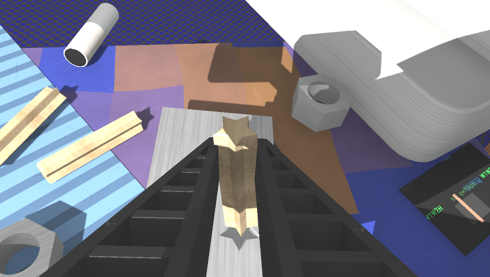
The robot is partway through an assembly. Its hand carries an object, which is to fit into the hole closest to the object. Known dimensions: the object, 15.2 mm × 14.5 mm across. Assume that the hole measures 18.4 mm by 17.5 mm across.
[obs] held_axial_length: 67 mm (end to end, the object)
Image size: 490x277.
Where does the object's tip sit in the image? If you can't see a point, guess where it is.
(241, 221)
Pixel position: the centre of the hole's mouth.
(239, 229)
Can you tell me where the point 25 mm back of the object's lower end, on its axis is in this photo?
(239, 193)
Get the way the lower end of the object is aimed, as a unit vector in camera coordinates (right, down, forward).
[0.03, 0.66, 0.75]
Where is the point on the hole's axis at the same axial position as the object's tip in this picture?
(241, 223)
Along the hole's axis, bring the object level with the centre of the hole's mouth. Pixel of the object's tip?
(239, 228)
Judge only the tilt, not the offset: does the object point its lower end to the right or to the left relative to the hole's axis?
right
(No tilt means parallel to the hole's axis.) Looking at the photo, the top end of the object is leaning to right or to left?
left
